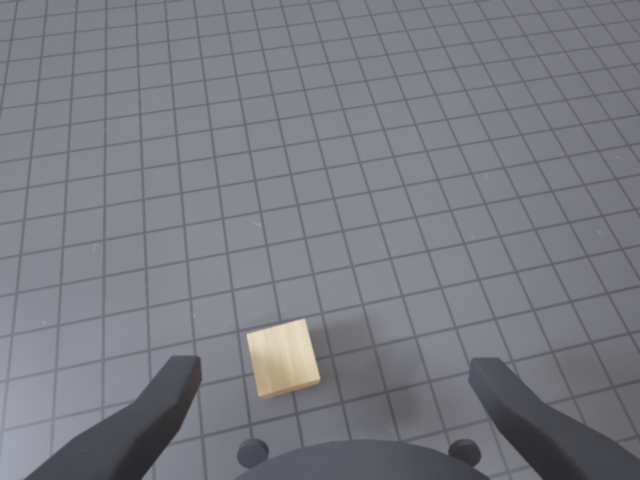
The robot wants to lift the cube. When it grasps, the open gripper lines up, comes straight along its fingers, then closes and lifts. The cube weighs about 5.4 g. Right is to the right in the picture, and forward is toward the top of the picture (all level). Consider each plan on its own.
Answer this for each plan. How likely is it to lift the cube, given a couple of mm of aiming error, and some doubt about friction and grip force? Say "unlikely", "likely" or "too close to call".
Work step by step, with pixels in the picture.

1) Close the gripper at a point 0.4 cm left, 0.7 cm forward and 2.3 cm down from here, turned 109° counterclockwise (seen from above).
Open fingertips: (289, 256) and (360, 478)
Their height above the table: 0.9 cm
Way in: clear.
The fingers overlap it by 0.2 cm from their tips.
They only catch its edge, so the first finger pushes it aside.
Answer: unlikely

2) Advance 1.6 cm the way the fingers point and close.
Open fingertips: (214, 341) and (451, 343)
Their height above the table: 2.0 cm
Way in: clear.
The fingers overlap it by 0.6 cm from their tips.
Width at the pads: 2.0 cm
Once gripped, the pads press on it head-on.
Weight: about 5.4 g
Center of mass: (284, 359)
The pads can hold that.
Answer: likely
